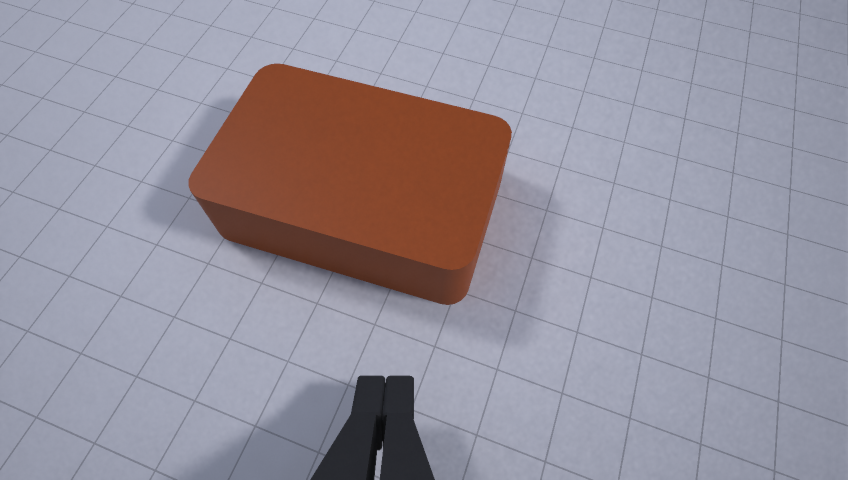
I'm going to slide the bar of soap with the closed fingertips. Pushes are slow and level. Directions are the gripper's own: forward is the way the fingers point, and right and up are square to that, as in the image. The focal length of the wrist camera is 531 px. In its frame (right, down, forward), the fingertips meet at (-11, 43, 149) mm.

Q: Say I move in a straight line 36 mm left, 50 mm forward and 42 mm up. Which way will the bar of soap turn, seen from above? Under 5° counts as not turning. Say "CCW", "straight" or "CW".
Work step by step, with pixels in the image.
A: The push goes from (386, 392) to (287, 196).
In the image, it goes mostly up.
The center of mass is at (359, 179).
The push's line passes left of the center of mass.
Pushing up, left of the center of mass, turns it clockwise.
Answer: CW

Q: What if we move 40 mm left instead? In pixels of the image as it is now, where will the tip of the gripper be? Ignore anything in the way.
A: (243, 392)

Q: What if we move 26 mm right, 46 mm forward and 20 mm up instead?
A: (469, 262)

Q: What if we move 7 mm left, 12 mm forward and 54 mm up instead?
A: (359, 194)
